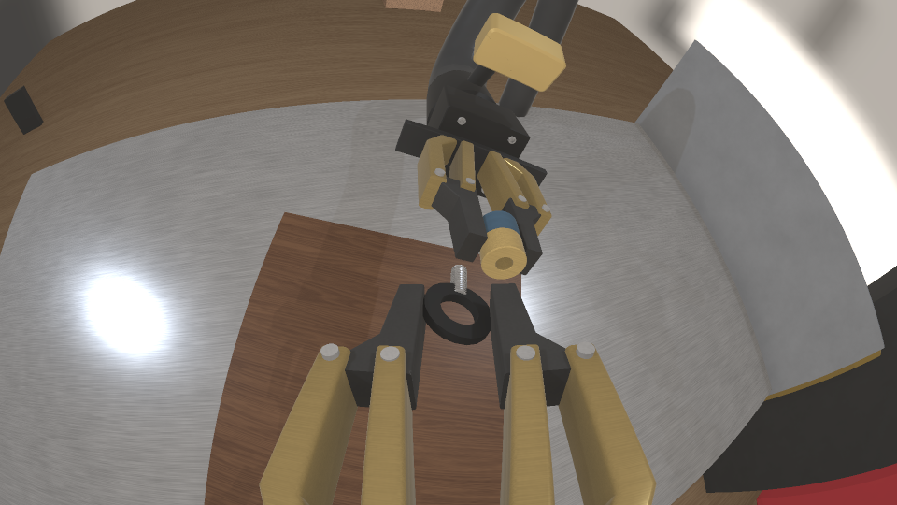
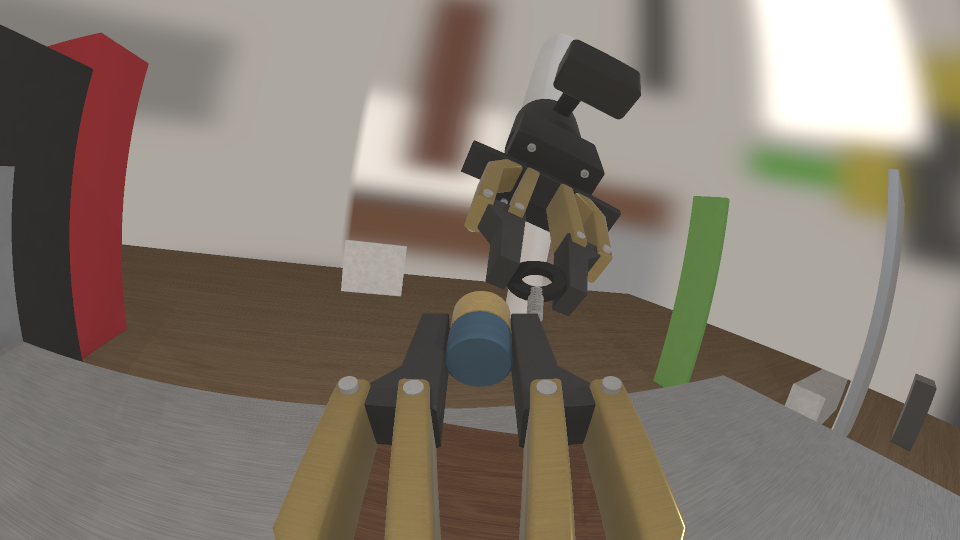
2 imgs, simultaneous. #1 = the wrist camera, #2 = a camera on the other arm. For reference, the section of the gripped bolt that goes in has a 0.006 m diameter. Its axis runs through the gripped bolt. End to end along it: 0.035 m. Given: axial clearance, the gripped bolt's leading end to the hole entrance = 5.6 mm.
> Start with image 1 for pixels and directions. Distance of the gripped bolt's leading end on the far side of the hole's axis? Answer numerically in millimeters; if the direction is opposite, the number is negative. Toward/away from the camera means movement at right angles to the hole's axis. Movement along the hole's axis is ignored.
-6
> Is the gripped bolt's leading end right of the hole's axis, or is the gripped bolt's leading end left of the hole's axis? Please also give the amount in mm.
Left, 18 mm
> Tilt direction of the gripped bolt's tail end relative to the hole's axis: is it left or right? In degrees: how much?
Left, 2°
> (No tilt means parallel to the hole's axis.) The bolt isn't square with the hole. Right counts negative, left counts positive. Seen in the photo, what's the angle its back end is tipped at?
2°
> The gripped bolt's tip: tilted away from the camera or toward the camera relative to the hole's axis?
Away
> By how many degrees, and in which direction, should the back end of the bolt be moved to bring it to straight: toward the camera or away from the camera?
10°, away from the camera
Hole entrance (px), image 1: [504, 264]
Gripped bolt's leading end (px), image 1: [459, 270]
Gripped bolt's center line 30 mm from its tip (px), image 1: [457, 328]
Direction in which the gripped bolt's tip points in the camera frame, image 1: [0.04, -0.54, 0.84]
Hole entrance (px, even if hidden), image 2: [481, 315]
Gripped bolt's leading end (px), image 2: [534, 318]
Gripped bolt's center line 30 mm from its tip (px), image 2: [537, 270]
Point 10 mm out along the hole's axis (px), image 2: [482, 299]
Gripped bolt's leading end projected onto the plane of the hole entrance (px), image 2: [536, 327]
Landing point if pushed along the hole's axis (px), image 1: [458, 260]
